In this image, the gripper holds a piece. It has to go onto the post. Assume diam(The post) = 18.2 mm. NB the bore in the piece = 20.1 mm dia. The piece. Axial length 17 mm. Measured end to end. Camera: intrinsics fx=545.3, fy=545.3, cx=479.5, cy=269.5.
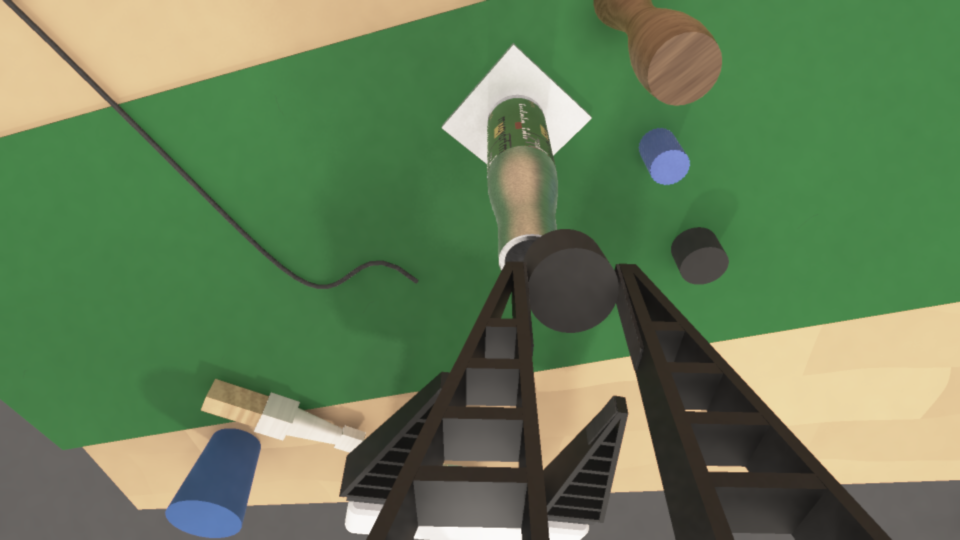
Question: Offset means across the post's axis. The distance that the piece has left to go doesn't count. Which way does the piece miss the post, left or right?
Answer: right

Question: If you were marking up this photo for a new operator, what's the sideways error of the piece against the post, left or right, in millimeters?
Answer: Right, 8.8 mm

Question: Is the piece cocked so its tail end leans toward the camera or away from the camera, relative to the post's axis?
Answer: Toward

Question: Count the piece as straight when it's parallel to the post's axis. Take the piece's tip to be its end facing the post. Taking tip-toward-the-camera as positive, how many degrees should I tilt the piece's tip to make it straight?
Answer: 17 degrees
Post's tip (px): (530, 261)
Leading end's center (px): (563, 268)
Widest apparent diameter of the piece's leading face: 82 px
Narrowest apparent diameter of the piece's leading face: 76 px
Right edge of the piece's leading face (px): (603, 261)
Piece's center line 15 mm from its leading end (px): (571, 288)
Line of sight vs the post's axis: 37°
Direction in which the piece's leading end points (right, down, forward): [0.01, -0.34, 0.94]
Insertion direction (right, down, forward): [0.01, -0.61, 0.79]
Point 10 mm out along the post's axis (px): (532, 283)
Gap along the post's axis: 4.7 mm
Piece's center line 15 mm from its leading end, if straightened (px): (569, 303)
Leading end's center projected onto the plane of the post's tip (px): (561, 258)
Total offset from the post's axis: 8.8 mm
